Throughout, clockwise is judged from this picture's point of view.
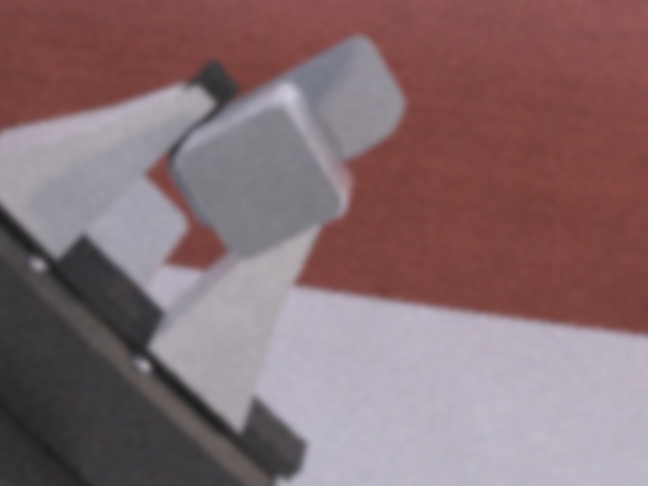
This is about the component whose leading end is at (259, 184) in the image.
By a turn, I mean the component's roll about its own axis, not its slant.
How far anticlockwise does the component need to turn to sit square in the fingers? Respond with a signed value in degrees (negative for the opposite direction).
+13.8
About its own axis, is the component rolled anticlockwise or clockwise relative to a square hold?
Clockwise
